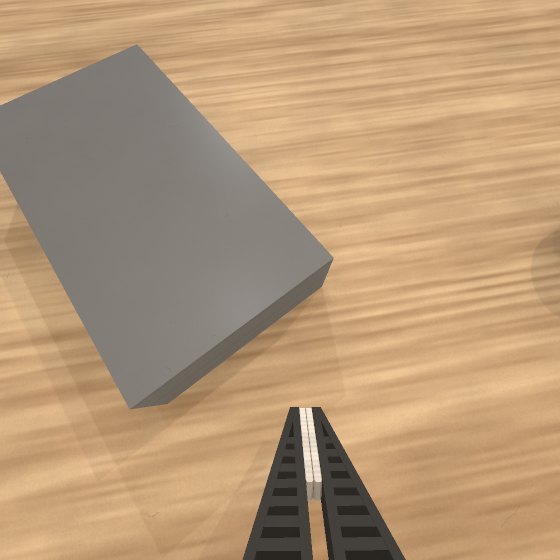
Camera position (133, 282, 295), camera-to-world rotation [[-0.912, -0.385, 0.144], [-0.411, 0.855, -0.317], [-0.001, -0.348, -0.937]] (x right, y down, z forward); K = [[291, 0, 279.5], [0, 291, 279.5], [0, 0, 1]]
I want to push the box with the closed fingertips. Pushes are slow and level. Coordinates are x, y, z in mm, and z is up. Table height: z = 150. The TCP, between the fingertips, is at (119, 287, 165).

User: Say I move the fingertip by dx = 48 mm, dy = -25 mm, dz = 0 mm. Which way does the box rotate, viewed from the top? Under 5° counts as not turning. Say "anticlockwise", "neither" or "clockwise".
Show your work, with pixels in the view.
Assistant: The push goes from (305, 415) to (229, 314).
In the view, it goes mostly up.
The center of mass is at (150, 204).
The push's line passes through the center of mass.
Pushing up, through the center of mass, slides it with almost no turn.
Answer: neither
